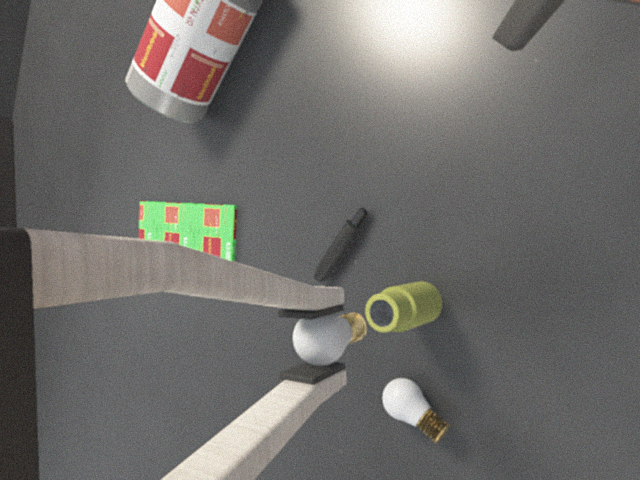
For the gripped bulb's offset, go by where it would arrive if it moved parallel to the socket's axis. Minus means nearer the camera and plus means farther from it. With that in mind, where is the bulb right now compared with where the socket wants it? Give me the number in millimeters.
+3.9 mm

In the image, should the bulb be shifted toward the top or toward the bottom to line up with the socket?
Toward the top

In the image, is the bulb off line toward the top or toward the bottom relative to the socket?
Toward the bottom
